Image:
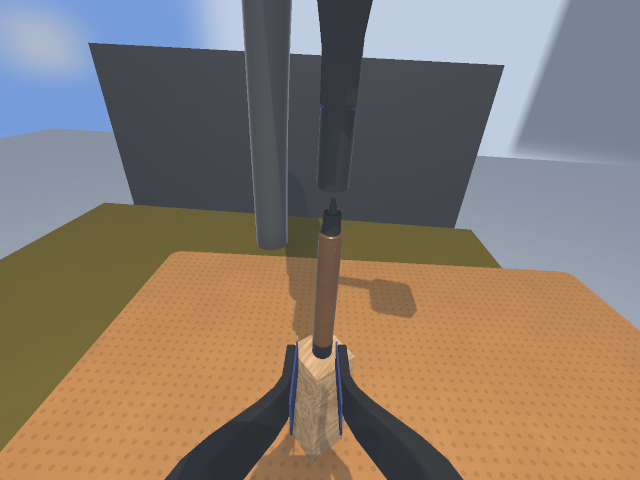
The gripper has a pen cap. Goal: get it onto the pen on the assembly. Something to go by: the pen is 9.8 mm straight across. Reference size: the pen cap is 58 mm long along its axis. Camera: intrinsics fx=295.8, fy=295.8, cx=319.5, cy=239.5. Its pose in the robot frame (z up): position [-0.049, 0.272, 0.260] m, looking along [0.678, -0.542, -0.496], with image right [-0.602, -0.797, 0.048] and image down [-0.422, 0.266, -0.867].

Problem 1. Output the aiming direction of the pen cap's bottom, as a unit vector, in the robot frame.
[0.00, 0.01, -1.00]
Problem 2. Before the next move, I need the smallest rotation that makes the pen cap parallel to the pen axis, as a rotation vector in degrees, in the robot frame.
[0, 0, 0]
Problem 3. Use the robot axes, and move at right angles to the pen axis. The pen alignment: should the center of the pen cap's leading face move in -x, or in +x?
+x
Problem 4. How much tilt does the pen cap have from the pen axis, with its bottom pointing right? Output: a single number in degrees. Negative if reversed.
0
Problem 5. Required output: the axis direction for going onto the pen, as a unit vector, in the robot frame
[0.00, 0.00, -1.00]
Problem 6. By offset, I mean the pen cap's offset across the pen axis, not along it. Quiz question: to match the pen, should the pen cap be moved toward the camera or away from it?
Away from it
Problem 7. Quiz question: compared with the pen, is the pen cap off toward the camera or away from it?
Toward it
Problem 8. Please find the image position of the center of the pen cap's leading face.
(332, 187)
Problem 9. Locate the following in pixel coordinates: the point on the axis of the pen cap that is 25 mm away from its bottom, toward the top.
(337, 126)
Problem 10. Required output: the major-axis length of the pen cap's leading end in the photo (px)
32 px
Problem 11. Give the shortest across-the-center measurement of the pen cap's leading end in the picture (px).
11 px
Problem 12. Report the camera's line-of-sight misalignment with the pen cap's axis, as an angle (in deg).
71°
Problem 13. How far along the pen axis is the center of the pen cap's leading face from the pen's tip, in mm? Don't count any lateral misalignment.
9 mm
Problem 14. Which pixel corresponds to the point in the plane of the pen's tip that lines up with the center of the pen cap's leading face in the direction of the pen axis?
(331, 205)
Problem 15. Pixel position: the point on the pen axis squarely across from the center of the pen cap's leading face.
(334, 180)
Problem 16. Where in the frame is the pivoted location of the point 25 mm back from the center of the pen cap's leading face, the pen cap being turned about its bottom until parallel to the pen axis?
(336, 126)
